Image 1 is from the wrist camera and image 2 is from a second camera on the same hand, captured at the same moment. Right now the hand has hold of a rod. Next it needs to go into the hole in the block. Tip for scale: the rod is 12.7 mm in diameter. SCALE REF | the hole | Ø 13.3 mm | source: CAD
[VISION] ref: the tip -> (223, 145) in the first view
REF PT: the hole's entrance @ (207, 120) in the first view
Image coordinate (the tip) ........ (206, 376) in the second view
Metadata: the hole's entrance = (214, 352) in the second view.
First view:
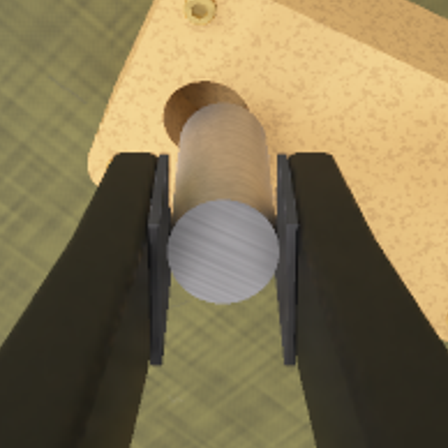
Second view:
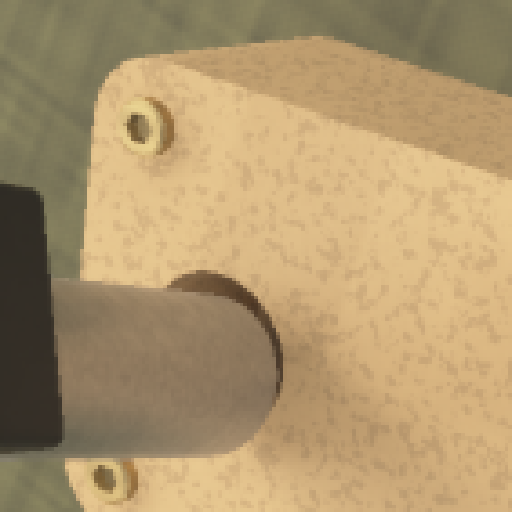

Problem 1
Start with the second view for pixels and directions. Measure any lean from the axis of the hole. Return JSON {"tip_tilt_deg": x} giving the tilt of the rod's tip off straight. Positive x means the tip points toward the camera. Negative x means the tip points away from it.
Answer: {"tip_tilt_deg": -9}
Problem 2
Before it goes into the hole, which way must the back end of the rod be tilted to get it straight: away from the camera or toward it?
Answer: The back end must be tilted 9° away from the camera.
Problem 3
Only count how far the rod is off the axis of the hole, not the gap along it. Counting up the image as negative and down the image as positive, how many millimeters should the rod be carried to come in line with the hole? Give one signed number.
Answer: -2 mm
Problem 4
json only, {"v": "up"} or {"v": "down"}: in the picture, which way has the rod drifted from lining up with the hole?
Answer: {"v": "down"}
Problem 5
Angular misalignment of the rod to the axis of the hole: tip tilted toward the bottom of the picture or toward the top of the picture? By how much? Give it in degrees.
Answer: 13° down
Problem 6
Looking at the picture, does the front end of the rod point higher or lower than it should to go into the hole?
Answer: lower
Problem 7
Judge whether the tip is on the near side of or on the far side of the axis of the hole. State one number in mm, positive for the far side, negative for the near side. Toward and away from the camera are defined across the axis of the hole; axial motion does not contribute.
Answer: -3
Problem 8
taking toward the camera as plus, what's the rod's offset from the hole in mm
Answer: +3 mm
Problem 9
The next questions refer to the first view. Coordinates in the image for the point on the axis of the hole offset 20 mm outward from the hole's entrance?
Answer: (189, 194)
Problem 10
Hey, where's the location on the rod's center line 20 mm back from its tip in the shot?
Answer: (223, 190)
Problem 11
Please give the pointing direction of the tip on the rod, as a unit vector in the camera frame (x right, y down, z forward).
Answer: [0.00, -0.35, 0.94]
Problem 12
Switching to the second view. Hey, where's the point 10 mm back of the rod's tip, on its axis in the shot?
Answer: (121, 371)
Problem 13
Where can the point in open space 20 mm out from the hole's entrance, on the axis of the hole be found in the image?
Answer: (30, 412)
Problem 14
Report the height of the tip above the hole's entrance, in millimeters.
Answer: 5
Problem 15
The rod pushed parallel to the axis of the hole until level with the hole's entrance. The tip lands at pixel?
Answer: (247, 362)
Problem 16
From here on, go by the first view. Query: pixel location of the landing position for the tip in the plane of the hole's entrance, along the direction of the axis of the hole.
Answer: (226, 128)
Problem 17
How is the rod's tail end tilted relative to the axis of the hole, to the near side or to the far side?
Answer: Near side
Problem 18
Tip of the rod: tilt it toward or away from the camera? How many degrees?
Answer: Toward, 15°
